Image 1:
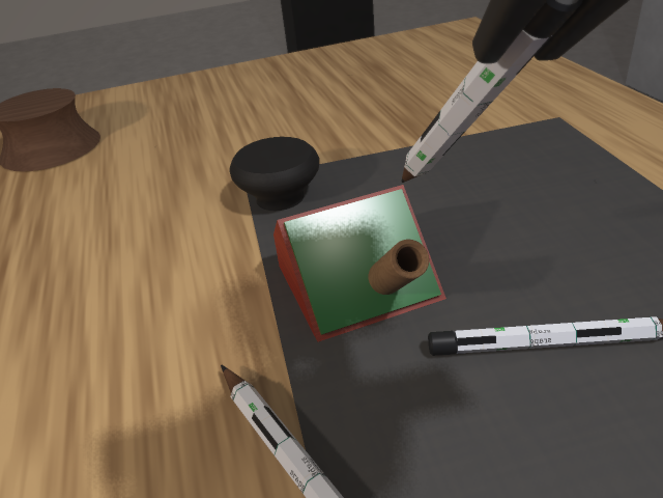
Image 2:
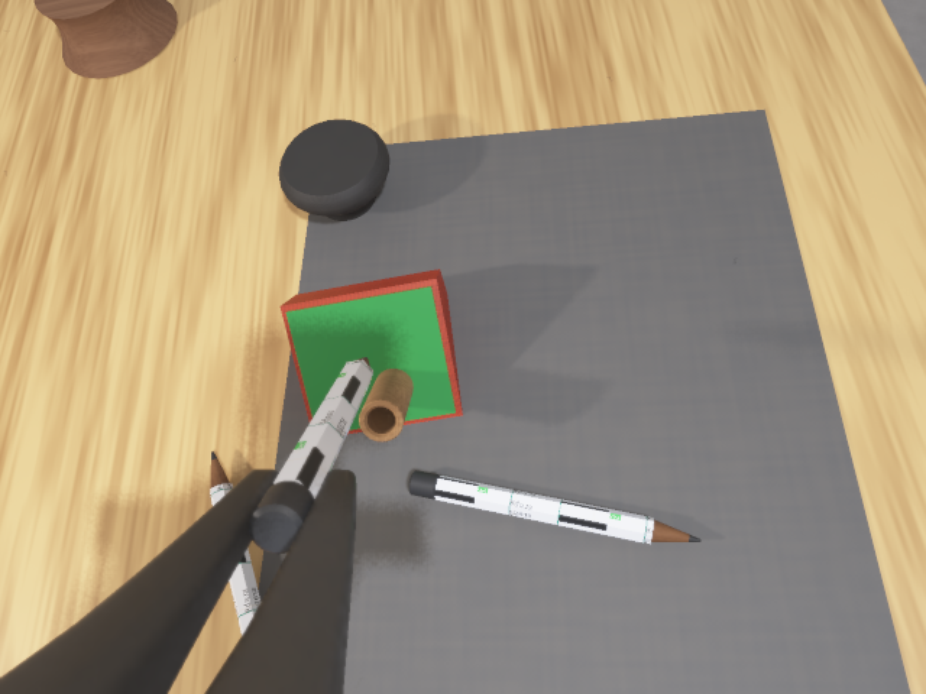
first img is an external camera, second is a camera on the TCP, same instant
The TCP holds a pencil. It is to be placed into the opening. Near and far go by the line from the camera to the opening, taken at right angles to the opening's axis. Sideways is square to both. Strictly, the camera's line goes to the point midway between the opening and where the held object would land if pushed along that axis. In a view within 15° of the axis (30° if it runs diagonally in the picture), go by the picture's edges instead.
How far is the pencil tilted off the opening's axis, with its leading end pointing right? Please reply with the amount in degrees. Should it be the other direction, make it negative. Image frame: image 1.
-1

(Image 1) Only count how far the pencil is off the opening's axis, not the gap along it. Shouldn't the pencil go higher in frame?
No

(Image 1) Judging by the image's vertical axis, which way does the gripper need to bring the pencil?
Down

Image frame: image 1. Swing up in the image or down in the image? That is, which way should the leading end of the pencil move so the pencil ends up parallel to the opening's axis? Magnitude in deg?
0 degrees
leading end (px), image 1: (402, 181)
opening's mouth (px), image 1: (410, 258)
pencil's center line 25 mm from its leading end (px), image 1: (422, 157)
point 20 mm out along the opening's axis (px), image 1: (425, 246)
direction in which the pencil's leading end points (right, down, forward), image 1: [-0.18, 0.24, 0.95]
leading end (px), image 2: (366, 358)
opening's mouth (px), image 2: (381, 421)
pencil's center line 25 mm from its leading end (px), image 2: (354, 380)
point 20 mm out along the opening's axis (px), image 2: (373, 442)
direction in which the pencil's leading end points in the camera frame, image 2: [0.01, -0.26, 0.97]
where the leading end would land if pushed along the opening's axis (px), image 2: (372, 347)
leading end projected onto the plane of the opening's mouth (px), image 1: (392, 193)

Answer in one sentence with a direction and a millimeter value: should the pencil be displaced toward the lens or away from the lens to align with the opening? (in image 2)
It should be displaced 26 mm away from the lens.

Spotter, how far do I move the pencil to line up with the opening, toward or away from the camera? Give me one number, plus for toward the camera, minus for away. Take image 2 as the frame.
-26 mm
